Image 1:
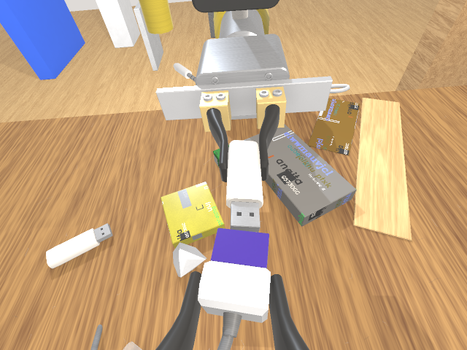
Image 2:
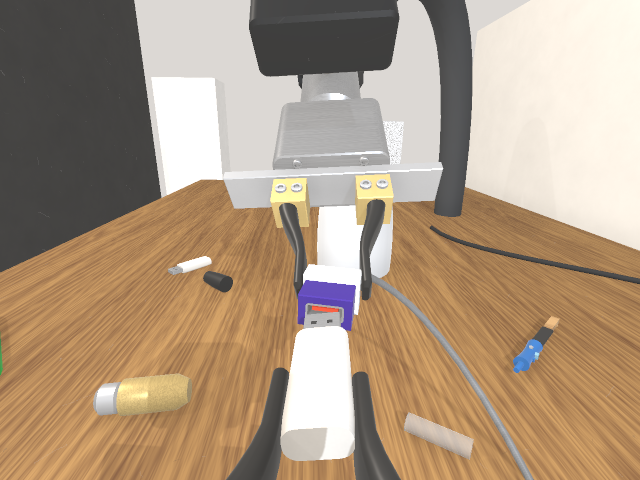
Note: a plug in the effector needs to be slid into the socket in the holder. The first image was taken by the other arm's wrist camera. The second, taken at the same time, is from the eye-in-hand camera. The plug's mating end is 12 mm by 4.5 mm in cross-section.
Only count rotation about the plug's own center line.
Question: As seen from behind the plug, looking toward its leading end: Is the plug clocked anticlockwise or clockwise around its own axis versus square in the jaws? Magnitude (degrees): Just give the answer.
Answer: anticlockwise, 9 degrees
